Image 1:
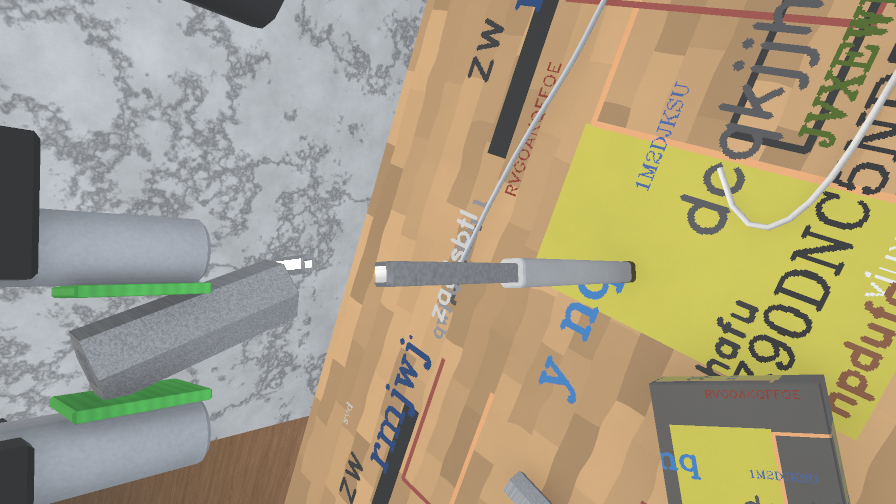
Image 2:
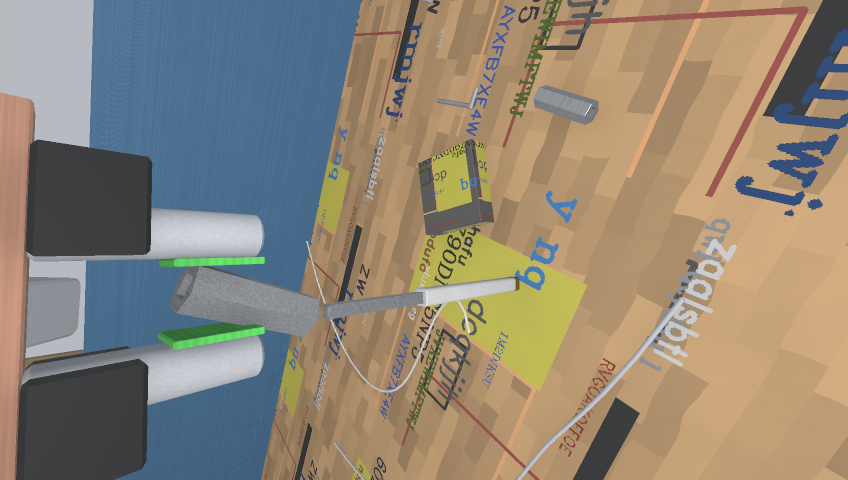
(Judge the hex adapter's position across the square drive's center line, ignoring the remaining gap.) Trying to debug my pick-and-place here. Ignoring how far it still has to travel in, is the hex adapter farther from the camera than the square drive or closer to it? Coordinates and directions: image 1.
Farther
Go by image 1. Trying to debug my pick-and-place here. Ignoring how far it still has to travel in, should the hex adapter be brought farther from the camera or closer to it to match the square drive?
Closer
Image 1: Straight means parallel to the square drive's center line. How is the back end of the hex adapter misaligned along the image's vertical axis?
Tilted down
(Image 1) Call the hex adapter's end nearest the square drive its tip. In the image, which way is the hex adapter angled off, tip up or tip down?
Tip up
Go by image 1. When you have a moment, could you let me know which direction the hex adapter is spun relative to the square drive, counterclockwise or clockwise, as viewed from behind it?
Clockwise
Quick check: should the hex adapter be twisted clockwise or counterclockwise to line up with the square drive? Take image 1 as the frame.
counterclockwise
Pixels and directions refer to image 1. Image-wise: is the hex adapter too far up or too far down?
Too far down
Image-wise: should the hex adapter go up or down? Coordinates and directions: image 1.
Up
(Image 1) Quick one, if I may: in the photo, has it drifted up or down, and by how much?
Down, 2.7 mm
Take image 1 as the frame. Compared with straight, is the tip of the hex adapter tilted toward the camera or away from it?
The tip is tilted 6° toward the camera.
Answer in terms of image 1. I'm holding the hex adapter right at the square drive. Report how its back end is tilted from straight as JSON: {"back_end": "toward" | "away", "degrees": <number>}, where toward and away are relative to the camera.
{"back_end": "away", "degrees": 6}
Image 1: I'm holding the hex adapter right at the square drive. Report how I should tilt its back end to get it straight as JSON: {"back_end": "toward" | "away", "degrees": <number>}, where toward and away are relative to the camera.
{"back_end": "toward", "degrees": 6}
